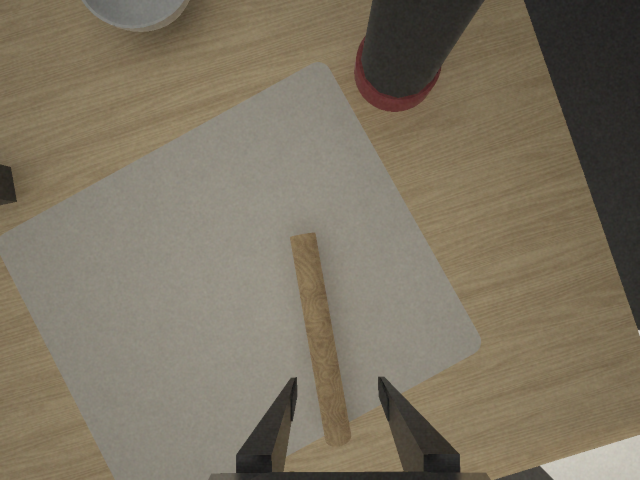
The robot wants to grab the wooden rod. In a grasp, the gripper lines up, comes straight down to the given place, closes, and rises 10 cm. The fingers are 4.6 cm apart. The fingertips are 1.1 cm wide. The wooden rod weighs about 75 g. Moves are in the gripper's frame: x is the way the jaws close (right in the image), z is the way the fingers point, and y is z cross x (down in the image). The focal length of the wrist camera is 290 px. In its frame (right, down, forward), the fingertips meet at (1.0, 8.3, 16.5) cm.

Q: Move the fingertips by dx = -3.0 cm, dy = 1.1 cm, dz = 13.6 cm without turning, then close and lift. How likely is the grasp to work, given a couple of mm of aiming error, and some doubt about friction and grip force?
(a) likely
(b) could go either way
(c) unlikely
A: c
